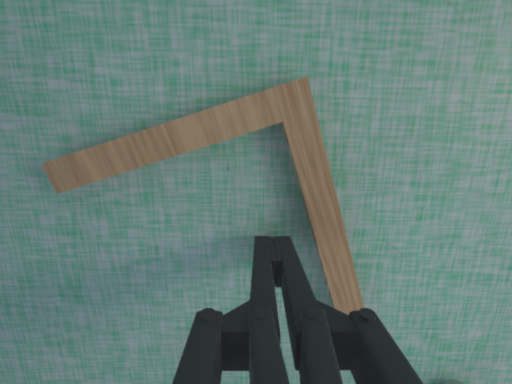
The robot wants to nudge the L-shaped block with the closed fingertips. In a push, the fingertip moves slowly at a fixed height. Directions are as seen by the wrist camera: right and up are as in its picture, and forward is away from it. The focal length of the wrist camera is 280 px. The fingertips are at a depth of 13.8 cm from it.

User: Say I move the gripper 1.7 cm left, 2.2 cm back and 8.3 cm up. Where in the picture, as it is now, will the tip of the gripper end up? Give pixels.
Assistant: (235, 59)

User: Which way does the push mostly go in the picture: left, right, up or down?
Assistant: up

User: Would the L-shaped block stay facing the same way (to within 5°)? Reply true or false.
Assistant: true

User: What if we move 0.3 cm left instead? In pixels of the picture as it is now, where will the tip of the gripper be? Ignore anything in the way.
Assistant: (267, 248)
